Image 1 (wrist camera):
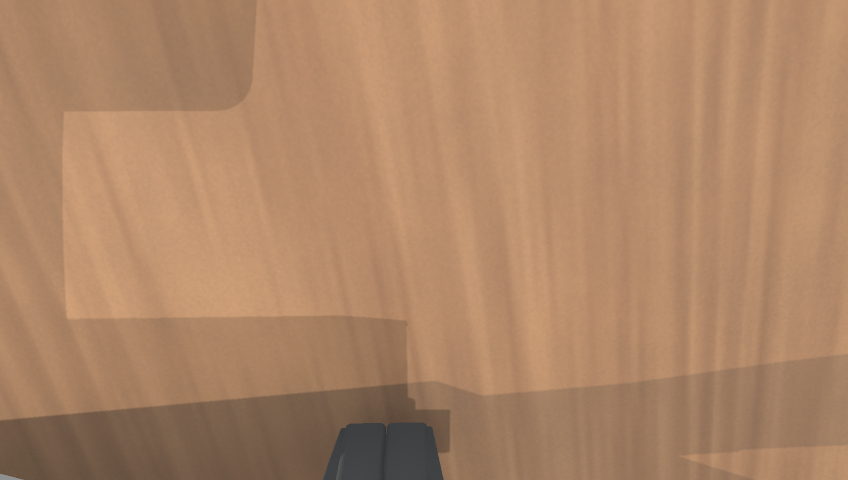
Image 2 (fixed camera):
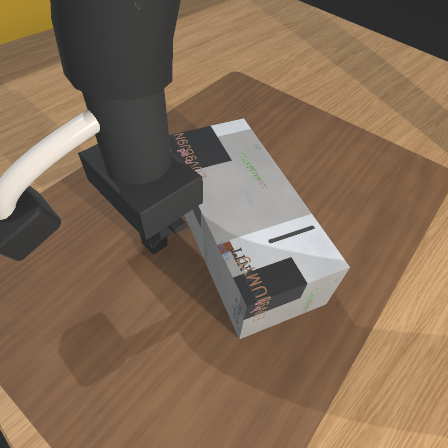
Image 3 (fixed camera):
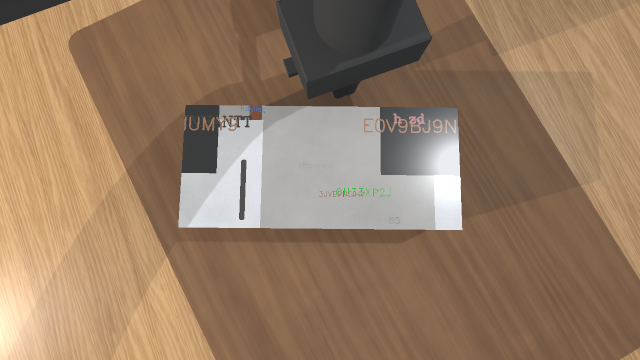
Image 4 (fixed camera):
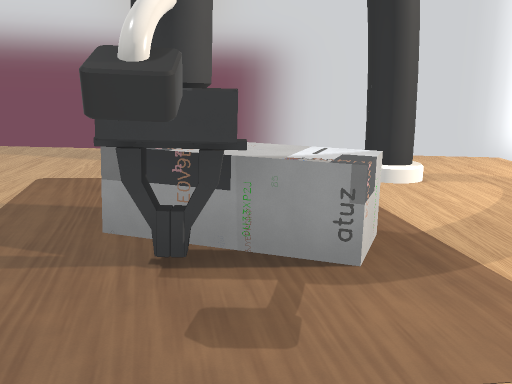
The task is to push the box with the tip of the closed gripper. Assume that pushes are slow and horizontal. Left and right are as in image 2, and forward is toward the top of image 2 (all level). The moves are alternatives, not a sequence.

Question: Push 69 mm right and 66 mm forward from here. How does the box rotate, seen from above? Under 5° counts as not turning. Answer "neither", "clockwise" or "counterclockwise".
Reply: clockwise

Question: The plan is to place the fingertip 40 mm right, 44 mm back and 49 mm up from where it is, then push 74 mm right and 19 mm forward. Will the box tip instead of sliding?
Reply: No

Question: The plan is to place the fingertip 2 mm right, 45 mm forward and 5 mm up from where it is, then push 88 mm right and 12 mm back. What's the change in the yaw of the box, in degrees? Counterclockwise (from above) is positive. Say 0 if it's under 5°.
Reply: -16
